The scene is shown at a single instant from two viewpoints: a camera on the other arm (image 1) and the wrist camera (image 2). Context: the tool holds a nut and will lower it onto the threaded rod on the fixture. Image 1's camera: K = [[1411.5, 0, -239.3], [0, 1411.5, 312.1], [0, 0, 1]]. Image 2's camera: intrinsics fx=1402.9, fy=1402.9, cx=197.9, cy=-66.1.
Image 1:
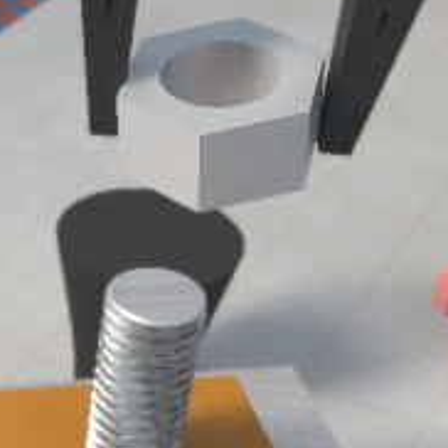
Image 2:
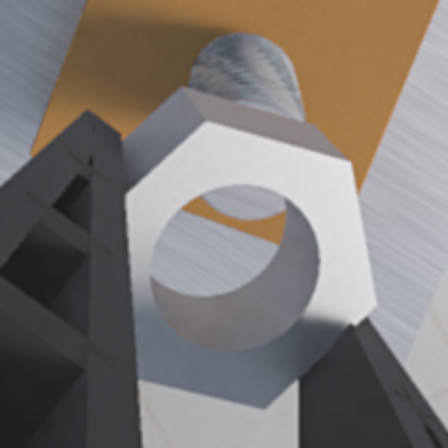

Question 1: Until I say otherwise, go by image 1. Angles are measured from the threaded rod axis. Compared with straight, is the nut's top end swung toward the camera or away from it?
The top end is swung toward the camera.
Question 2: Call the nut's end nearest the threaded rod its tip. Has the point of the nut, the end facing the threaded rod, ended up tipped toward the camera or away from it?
Away from it
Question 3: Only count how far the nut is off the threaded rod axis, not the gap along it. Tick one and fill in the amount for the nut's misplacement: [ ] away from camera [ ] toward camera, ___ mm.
Away from camera, 2 mm
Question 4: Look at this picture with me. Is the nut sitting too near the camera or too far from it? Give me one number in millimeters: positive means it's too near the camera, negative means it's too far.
-2 mm
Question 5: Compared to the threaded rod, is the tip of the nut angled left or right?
Right.
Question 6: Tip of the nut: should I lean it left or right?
Left.
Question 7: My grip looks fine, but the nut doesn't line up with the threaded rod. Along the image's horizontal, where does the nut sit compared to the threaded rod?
To the right of it.
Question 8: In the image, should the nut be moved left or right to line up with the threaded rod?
Left
